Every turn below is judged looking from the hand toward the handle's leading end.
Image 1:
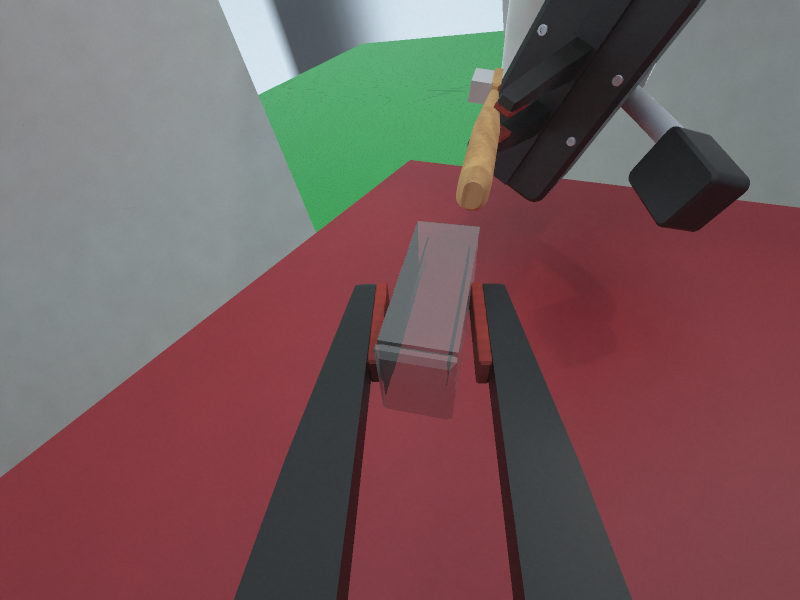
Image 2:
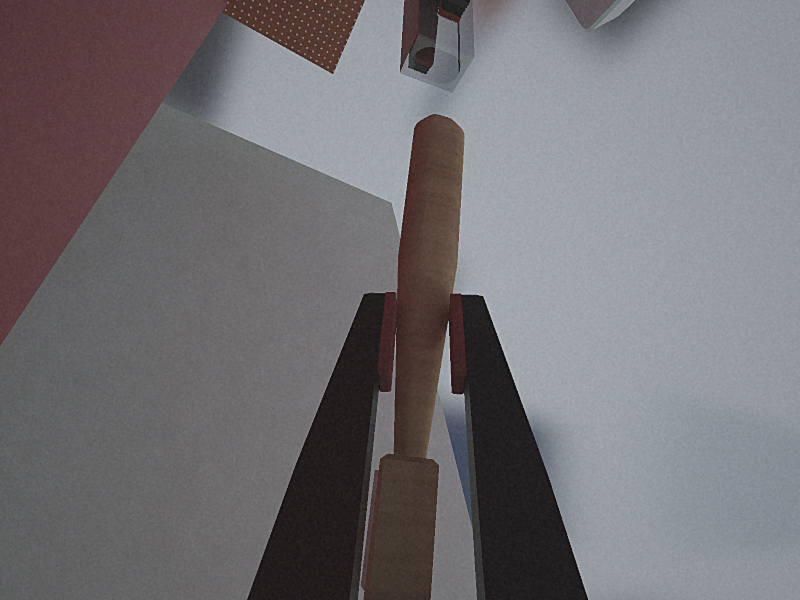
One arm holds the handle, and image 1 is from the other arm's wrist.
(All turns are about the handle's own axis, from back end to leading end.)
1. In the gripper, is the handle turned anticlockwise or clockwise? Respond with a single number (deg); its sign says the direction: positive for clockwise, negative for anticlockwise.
17
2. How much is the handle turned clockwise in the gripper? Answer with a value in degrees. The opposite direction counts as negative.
17
